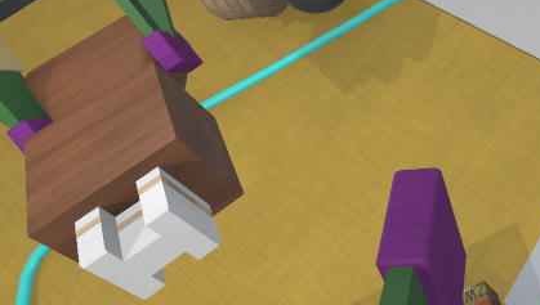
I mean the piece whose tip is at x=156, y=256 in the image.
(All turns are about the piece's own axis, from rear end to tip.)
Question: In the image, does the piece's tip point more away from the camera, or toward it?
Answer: toward
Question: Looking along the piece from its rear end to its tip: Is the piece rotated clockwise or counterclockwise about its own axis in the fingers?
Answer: counterclockwise
